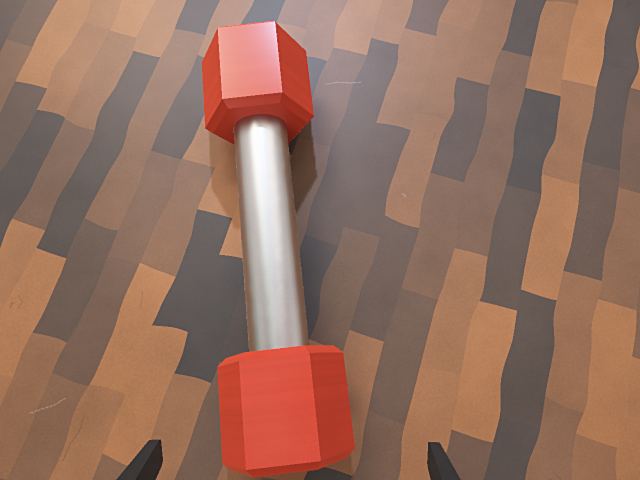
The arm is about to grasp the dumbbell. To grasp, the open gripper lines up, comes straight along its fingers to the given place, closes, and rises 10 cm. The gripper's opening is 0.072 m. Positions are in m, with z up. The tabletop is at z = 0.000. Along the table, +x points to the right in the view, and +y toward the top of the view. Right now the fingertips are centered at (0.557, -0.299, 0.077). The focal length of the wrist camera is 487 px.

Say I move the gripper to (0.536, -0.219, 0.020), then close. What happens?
It's held firmly, and lifts cleanly.

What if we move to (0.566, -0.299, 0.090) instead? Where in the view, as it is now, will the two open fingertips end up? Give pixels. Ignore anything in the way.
(180, 457) and (473, 459)

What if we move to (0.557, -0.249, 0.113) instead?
(129, 234) and (444, 233)

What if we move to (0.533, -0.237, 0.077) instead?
(102, 232) and (335, 231)

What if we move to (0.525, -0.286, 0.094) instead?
(14, 404) and (304, 406)

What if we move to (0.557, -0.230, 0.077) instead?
(182, 212) and (413, 211)

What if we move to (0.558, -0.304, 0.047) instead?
(195, 453) and (415, 455)

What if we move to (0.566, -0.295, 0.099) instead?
(169, 442) and (482, 445)

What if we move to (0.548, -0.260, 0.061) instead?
(160, 314) and (382, 315)
